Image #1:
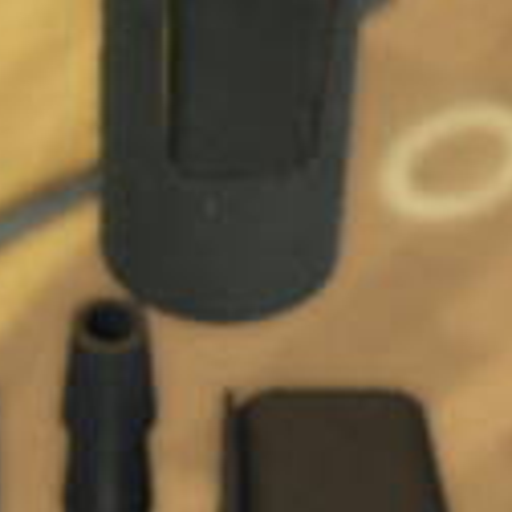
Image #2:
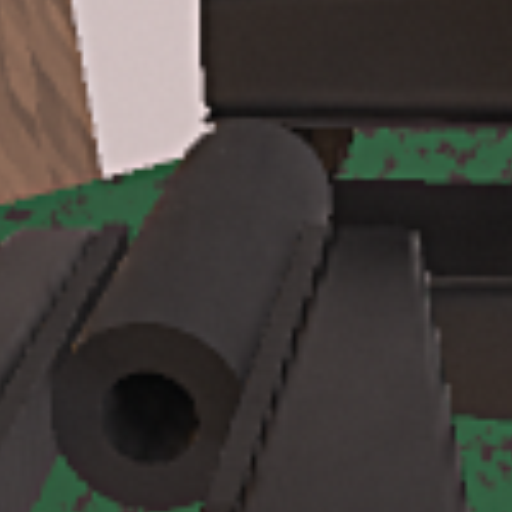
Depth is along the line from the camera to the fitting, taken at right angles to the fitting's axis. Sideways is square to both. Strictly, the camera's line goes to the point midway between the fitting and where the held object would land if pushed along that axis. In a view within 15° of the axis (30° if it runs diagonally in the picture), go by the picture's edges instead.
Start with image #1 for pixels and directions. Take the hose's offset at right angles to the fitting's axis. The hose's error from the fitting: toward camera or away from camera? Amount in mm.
Toward camera, 1.9 mm.

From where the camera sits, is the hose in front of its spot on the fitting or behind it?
in front

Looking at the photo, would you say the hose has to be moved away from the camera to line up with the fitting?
Yes

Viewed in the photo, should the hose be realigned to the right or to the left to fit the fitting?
Left
